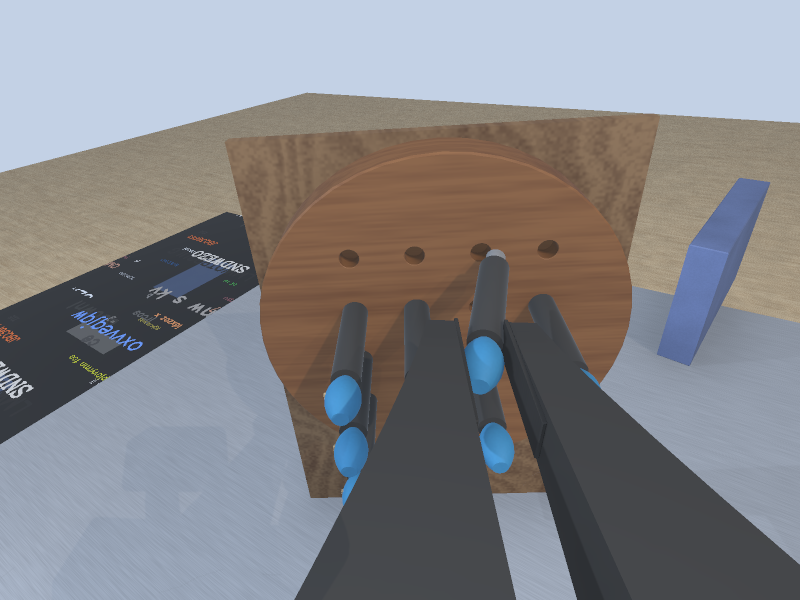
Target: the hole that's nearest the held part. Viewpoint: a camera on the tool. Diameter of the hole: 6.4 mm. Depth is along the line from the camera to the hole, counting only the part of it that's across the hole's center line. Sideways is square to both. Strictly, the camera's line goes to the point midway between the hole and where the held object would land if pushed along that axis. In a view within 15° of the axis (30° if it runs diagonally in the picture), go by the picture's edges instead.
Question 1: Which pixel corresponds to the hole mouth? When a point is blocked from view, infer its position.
(480, 252)
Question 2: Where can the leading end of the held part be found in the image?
(495, 257)
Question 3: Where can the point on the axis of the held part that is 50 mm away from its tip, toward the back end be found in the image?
(481, 370)
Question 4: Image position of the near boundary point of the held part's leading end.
(493, 249)
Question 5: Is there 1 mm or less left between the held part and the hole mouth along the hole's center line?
no
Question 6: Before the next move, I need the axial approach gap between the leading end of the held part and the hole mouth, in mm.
5 mm
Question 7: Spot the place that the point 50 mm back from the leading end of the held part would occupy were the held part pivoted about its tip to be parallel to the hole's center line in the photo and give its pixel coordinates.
(534, 363)
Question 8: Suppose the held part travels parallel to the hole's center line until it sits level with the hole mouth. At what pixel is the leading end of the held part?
(493, 250)
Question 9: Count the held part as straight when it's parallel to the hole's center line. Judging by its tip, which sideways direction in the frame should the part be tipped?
Left
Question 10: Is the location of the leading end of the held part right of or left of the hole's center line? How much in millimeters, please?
right, 4 mm
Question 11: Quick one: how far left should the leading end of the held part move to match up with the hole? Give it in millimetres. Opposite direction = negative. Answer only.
+4
